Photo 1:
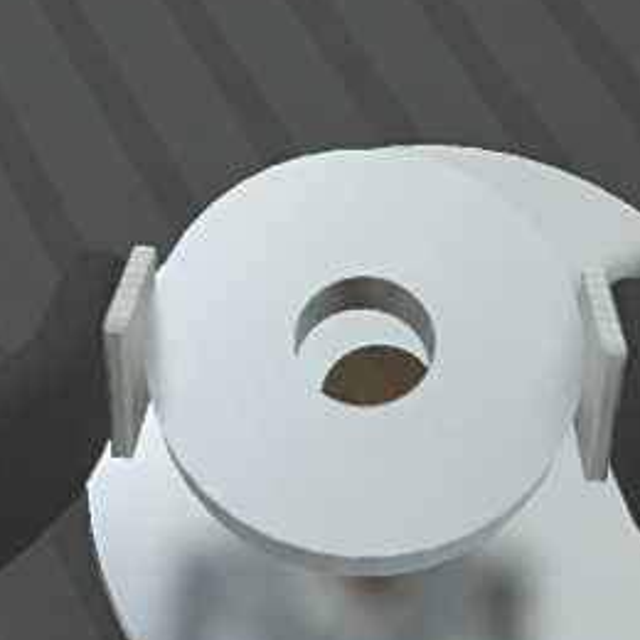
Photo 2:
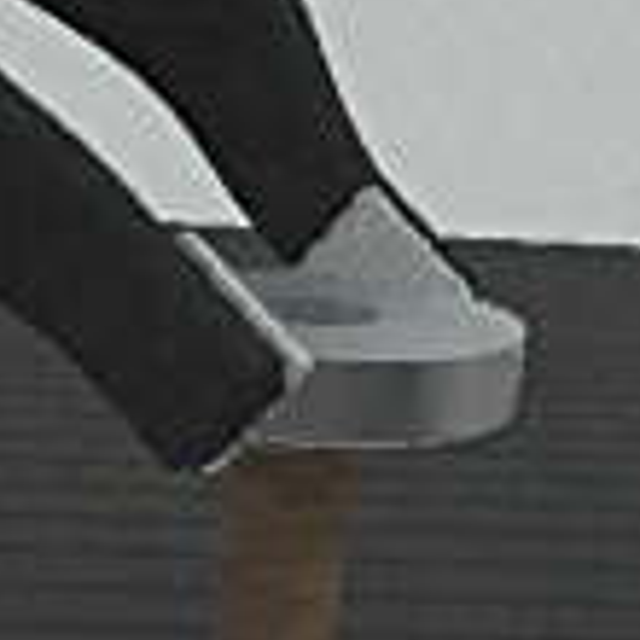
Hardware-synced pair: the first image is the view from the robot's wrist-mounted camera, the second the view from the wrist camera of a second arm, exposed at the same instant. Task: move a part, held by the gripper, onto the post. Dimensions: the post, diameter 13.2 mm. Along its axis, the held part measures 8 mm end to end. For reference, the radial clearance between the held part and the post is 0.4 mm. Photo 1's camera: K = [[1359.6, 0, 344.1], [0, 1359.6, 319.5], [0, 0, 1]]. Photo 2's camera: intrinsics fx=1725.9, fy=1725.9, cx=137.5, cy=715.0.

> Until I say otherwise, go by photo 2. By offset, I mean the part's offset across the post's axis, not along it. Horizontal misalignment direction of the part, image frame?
right
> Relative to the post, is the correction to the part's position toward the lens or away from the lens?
Toward the lens
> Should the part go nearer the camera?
Yes
